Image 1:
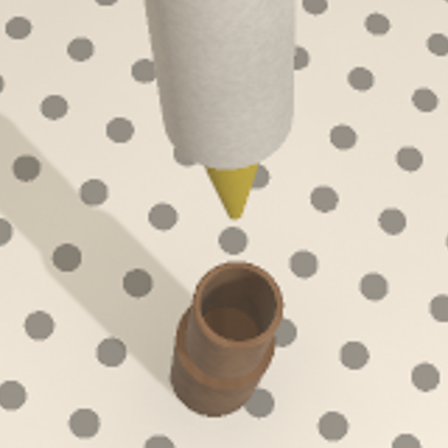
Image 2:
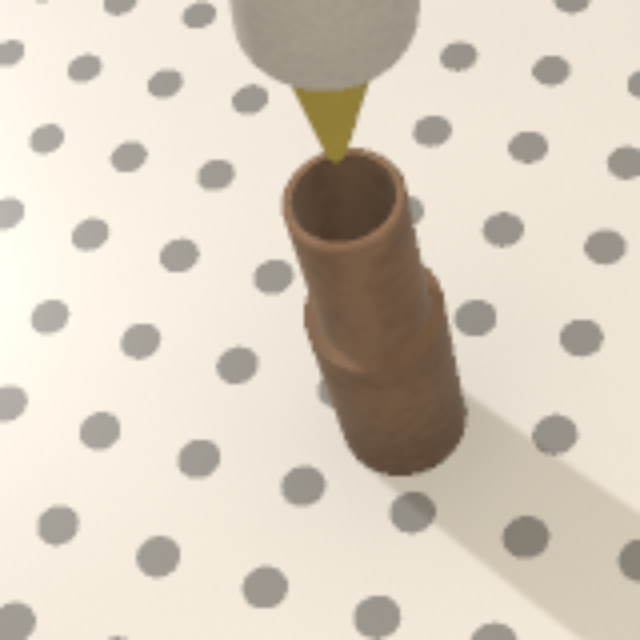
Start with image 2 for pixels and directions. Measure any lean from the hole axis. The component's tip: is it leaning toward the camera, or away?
away

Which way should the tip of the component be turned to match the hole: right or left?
Right

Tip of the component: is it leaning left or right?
Left.

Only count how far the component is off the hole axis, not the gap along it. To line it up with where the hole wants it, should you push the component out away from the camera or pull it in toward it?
Push out

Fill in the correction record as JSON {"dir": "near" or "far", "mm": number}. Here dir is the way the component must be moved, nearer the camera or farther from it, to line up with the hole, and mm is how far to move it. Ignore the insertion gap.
{"dir": "far", "mm": 9.2}

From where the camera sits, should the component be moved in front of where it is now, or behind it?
behind
